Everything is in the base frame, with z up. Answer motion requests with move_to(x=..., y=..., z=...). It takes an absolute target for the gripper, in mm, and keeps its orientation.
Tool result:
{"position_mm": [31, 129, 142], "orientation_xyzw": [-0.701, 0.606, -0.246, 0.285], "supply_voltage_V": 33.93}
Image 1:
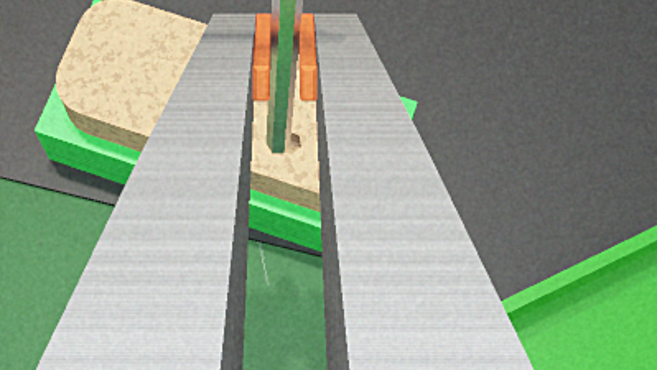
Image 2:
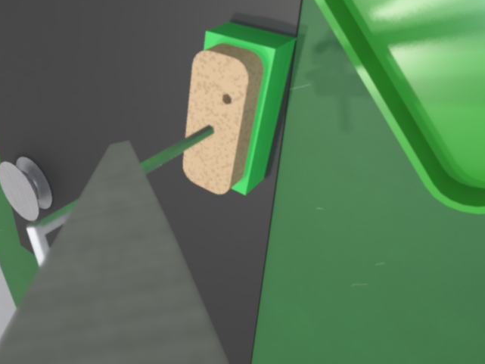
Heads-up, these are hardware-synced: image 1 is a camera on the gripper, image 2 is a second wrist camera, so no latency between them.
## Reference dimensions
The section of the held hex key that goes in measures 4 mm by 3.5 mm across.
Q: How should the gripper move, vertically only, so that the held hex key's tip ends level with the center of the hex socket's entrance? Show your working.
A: Now at [31, 129, 142]
Move by [0, 0, -27]
x: 31 + 0 = 31
y: 129 + 0 = 129
z: 142 - 27 = 115
Answer: move_to(x=31, y=129, z=115)
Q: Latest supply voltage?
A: 33.93 V
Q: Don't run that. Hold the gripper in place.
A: move_to(x=31, y=129, z=142)
